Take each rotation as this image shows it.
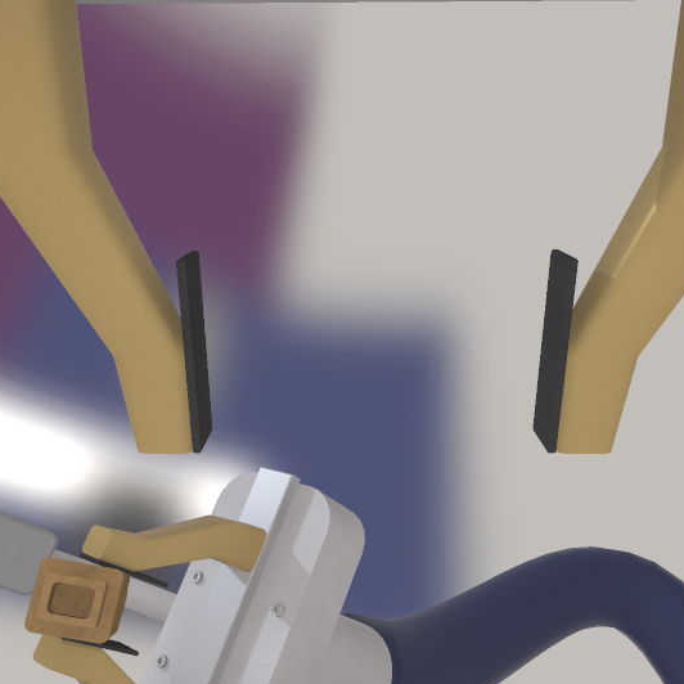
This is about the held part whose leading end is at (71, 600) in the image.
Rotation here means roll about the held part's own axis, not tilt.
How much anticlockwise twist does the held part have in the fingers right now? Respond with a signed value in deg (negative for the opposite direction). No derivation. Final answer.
10
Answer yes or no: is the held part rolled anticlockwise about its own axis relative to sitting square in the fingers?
yes
